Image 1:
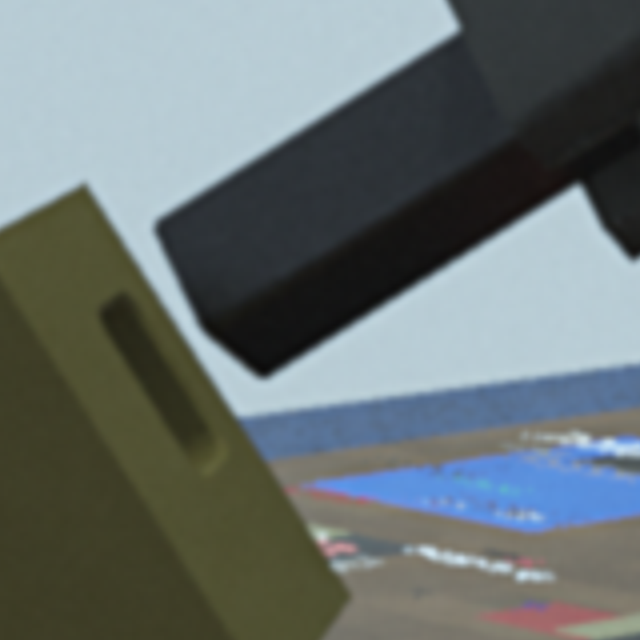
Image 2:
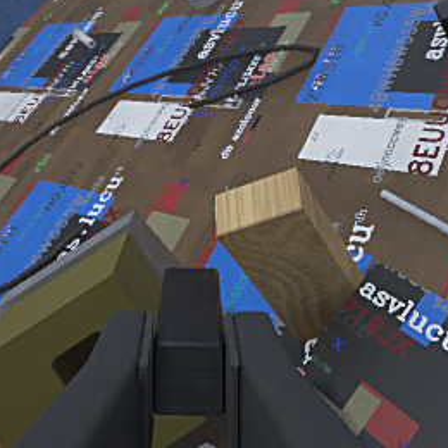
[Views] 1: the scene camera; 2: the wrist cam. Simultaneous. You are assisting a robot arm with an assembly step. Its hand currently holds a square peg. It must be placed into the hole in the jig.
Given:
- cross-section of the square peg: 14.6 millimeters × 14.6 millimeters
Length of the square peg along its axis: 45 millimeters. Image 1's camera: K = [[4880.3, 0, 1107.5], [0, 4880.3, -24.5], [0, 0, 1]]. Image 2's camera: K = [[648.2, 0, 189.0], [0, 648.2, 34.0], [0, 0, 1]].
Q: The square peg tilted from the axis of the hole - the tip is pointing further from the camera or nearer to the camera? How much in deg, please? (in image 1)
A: 0°

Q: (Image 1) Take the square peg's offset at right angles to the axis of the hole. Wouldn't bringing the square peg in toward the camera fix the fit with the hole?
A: Yes

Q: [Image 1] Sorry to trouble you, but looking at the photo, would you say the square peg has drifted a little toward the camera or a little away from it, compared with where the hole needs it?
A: away

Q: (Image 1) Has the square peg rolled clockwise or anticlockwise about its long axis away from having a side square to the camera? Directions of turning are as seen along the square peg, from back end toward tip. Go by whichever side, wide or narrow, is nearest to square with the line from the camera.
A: Clockwise

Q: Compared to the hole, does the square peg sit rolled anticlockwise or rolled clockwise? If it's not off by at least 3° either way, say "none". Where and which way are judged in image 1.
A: Clockwise

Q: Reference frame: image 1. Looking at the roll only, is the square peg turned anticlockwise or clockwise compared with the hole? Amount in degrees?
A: Clockwise, 33°
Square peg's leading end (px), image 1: (205, 304)
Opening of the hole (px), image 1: (164, 382)
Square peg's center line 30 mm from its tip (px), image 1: (468, 138)
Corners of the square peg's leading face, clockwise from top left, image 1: (150, 226), (209, 275), (259, 381), (200, 333)
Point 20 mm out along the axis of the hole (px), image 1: (353, 264)
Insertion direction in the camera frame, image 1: [-0.85, 0.53, 0.01]
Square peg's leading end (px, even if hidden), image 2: (191, 294)
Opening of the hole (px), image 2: (92, 372)
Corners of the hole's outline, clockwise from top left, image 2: (49, 363), (102, 329), (135, 382), (83, 416)
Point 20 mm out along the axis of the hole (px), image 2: (79, 415)
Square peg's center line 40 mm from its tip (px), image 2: (189, 368)
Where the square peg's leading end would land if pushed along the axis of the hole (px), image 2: (191, 294)
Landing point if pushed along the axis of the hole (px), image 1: (203, 304)
